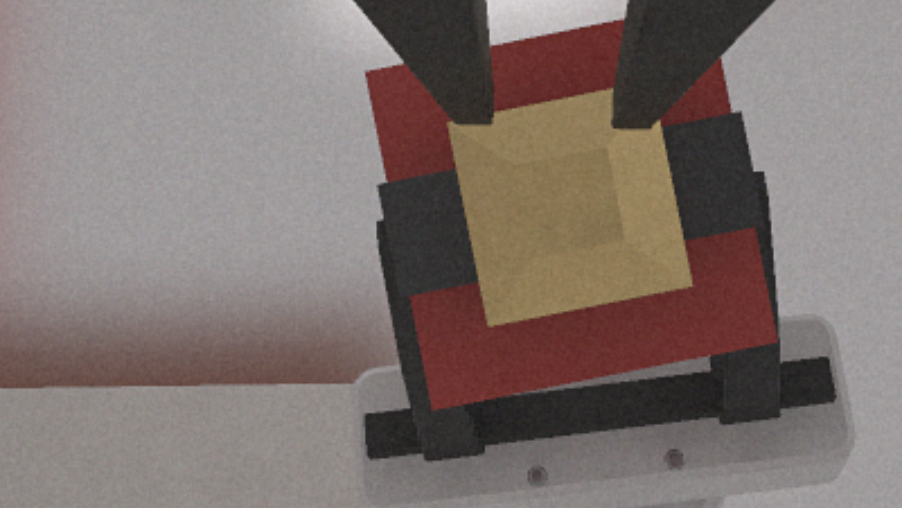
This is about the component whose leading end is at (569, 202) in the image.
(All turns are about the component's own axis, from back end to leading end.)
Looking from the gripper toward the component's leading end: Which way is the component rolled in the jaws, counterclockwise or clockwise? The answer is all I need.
clockwise
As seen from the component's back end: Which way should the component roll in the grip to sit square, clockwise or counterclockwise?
counterclockwise
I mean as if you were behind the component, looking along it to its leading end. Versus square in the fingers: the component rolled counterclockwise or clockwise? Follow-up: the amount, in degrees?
clockwise, 4°
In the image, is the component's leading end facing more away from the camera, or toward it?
toward
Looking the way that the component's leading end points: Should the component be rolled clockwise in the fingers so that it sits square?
no
